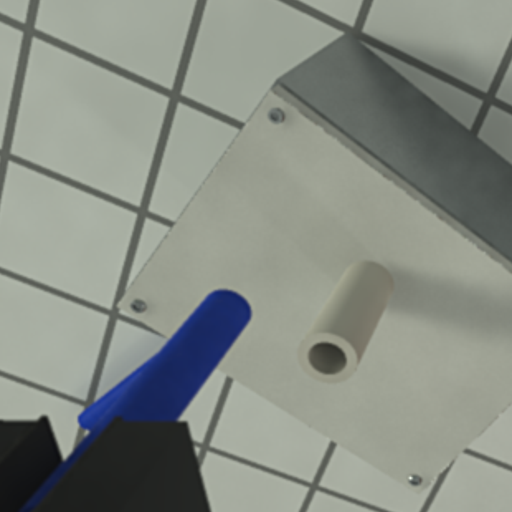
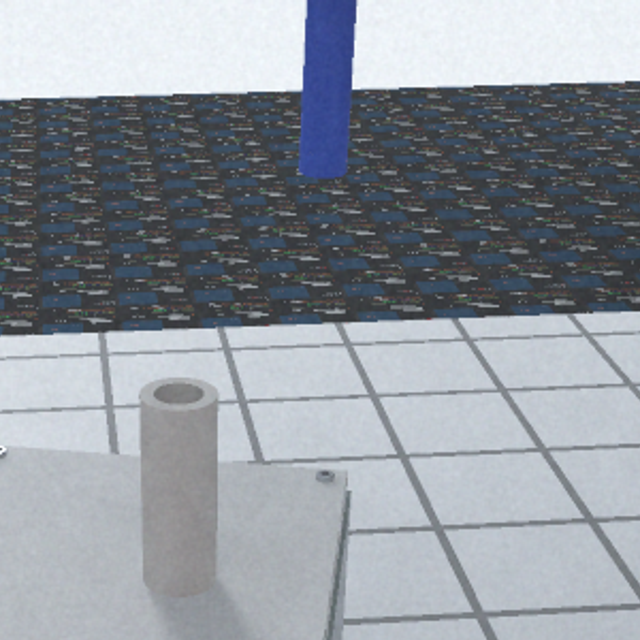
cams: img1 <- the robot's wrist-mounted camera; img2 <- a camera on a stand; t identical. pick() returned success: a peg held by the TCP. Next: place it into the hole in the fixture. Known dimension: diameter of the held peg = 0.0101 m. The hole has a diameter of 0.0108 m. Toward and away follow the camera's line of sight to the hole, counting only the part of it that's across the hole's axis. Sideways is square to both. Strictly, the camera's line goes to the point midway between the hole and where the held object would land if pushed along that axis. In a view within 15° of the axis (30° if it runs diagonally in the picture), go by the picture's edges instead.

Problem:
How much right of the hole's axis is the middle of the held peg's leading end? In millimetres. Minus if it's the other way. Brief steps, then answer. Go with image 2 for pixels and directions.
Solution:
Tip at [322, 171], hole at [178, 393]
Gap along the axis ≈ 40.7 mm
Pushed straight in, it lands at [314, 349]
Its miss has a component of 134.8 px right
Scale that way ≈ 4.58 px/mm
Offset = 134.8 / 4.58 = 29.4 mm
So: +29.4

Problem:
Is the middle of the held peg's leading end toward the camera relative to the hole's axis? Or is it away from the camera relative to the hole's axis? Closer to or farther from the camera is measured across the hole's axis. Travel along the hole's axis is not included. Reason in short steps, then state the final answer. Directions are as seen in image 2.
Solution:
Image 2: tip at [322, 171], hole at [178, 393]
Image 1: tip at [227, 309], hole at [327, 358]
Let g be the gap along the axis, d the offset away from image 2's camera, and s the offset to the right in image 2
s ≈ 29.4 mm
In image 2 it looks 46.7 mm out along the axis: 0.91 g + 0.42 d - 0.02 s = 46.7
In image 1 it looks -23.1 mm across the axis (right is positive): -1.0 d + 0.06 s = -23.1
Solving: g = 40.5 mm, d = 24.9 mm
So: Away

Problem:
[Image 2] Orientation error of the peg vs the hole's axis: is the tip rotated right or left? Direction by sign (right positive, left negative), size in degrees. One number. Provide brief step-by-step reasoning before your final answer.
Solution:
Tip at [322, 171]
30 mm back along its center line: [330, 24]
If it were straight, that would be at [329, 24]
The difference has a component of 1.2 px right
At about 4.99 px/mm, that's 1.2 / 4.99 = 0.2 mm
Its rear end leans asin(0.2 / 30) = 0° that way
So: 0
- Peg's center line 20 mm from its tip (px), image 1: [187, 360]
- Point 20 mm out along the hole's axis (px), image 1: [304, 400]
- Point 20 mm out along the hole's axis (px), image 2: [178, 304]
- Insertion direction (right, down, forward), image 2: [0.01, 0.87, 0.49]
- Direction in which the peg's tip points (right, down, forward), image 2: [0.00, 0.86, 0.51]
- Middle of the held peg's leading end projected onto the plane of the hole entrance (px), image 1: [291, 233]
